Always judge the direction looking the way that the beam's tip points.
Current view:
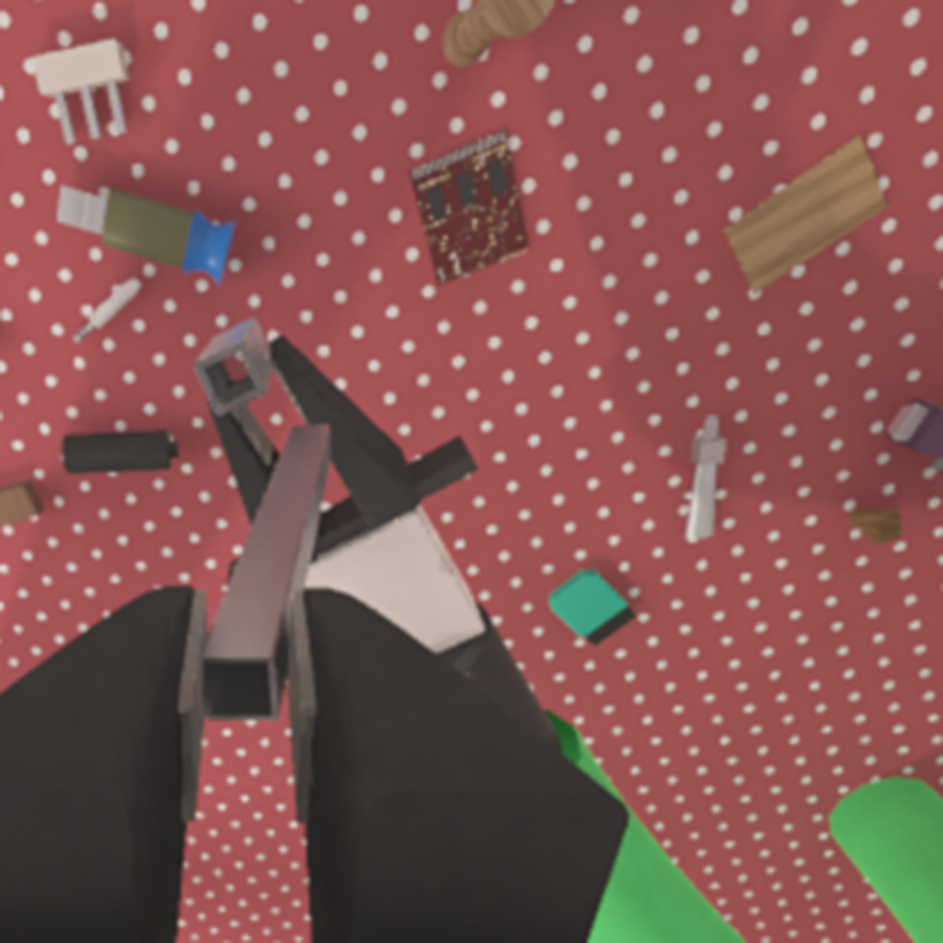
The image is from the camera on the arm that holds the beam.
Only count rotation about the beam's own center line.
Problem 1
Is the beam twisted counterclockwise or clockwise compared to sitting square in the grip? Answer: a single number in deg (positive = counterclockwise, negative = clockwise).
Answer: 6
